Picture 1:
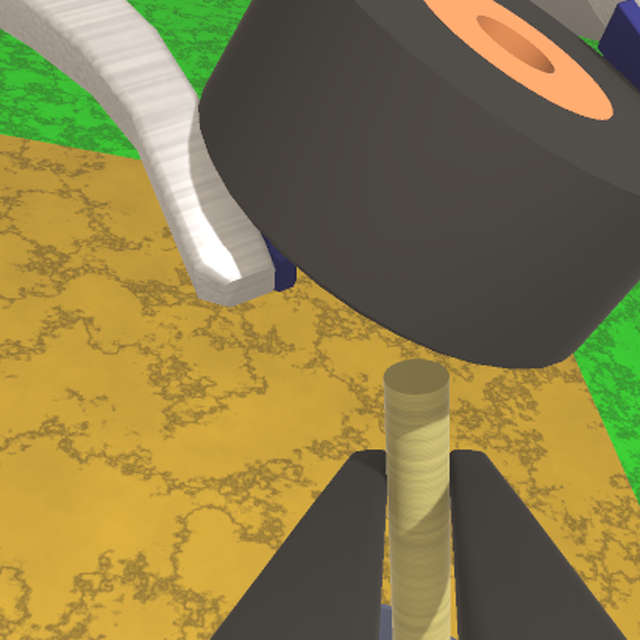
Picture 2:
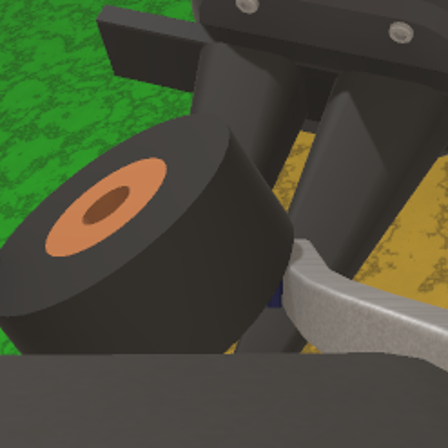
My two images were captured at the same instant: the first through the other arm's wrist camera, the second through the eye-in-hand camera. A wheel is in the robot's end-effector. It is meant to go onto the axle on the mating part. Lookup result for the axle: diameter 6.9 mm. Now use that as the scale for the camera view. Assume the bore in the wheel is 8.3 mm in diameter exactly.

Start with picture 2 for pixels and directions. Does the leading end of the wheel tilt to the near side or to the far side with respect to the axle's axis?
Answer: Near side
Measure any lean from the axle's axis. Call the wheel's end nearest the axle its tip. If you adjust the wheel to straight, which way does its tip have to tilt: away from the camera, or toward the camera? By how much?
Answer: Away from the camera, 26.1 degrees
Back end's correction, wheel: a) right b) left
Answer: a
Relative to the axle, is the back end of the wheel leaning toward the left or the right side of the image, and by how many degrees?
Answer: Toward the left side, 22.5 degrees
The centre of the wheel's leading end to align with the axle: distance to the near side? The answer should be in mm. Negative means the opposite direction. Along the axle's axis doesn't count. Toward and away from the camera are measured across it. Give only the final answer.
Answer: -1
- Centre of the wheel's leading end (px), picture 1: (401, 205)
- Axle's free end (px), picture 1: (416, 376)
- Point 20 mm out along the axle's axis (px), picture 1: (412, 196)
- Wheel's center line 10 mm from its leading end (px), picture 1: (458, 124)
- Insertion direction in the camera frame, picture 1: [0.02, 0.93, 0.37]
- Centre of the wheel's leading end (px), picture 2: (175, 301)
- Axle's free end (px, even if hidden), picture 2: (182, 369)
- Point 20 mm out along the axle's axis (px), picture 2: (168, 296)
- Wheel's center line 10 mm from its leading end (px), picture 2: (139, 251)
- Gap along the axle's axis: 19 mm
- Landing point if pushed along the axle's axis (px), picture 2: (188, 370)
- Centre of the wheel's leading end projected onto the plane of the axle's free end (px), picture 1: (405, 376)
